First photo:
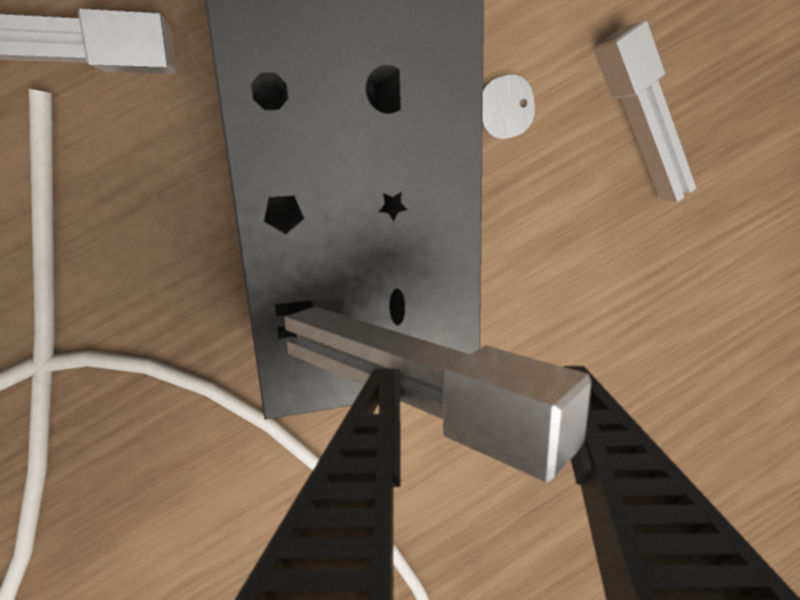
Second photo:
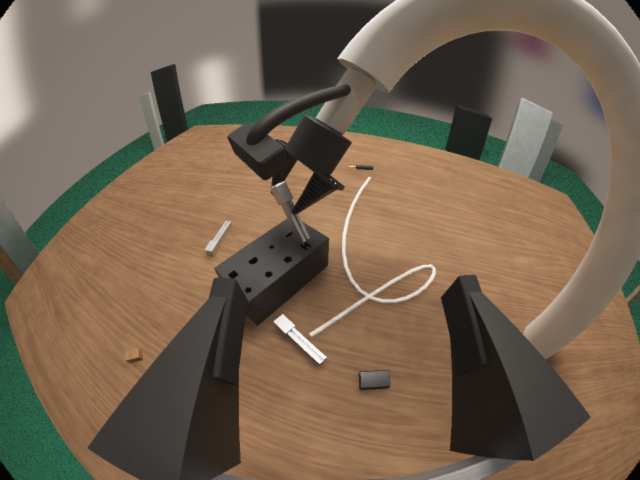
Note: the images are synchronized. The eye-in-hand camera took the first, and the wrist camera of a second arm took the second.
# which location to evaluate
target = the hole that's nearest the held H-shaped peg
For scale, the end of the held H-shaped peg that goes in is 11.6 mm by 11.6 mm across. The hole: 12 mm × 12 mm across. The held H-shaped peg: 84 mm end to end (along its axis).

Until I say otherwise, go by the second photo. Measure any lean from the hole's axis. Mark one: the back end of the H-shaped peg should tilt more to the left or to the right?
right
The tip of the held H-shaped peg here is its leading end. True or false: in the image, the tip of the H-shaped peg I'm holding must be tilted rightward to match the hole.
False
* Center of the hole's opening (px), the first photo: [295, 319]
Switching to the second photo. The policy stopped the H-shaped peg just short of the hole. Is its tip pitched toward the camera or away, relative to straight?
Its tip is pitched toward the camera.
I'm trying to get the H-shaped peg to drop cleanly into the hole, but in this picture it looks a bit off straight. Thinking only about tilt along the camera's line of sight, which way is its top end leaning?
Away from the camera
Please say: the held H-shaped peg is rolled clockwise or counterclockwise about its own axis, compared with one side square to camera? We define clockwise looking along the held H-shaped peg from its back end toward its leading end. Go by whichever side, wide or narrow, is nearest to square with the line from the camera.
Counterclockwise
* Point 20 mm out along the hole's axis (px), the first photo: [299, 342]
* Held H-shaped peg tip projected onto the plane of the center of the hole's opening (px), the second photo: [304, 245]
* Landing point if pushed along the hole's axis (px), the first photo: [300, 318]
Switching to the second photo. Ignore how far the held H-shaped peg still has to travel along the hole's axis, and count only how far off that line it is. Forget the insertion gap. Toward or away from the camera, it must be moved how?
Toward the camera
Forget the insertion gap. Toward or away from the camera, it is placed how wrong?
Too far away from the camera
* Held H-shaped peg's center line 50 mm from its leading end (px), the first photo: [433, 377]
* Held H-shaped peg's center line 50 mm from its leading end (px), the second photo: [288, 207]
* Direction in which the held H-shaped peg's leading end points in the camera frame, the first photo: [-0.75, -0.19, 0.63]
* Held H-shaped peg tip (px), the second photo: [304, 240]
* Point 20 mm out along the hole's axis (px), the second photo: [305, 235]
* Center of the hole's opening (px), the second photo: [305, 245]
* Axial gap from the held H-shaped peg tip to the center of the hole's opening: 10.6 mm
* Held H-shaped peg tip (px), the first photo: [302, 329]
